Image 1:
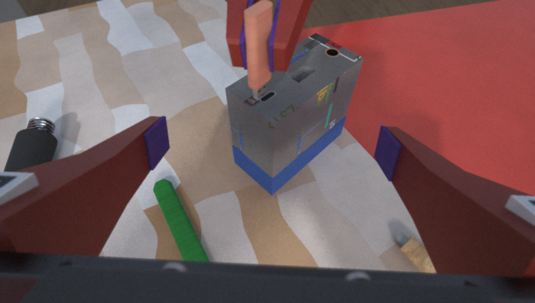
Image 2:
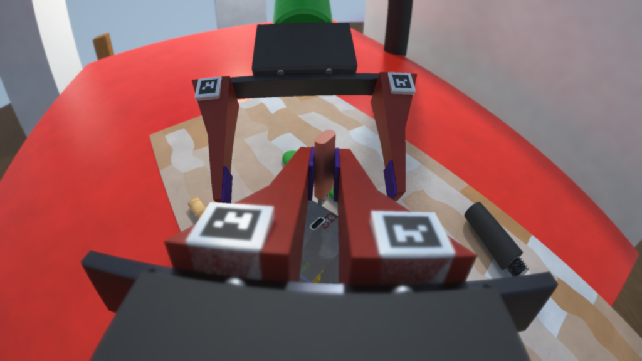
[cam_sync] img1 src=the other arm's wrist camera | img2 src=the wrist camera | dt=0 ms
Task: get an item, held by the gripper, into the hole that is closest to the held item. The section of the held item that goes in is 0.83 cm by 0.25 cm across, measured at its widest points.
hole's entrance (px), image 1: (267,96)
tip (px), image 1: (260,93)
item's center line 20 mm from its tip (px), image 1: (259,57)
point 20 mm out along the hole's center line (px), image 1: (268,63)
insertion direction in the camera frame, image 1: [-0.01, 0.60, 0.80]
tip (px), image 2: (323,201)
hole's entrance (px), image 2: (317,223)
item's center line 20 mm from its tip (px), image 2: (324,172)
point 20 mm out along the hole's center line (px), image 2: (318,197)
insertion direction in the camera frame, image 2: [-0.02, 0.74, 0.67]
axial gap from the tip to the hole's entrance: 8.9 mm
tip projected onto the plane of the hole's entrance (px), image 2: (322,212)
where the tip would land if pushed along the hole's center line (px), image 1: (260,107)
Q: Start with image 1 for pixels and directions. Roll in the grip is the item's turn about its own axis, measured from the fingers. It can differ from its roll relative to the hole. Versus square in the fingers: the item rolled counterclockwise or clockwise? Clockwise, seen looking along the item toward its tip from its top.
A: clockwise
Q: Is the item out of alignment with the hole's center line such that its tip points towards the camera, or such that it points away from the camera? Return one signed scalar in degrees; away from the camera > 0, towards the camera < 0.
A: 1.1
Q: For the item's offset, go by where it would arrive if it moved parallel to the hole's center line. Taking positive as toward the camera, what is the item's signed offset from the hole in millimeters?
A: +7.5 mm
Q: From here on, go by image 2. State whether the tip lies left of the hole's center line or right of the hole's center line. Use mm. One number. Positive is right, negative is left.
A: 2.6
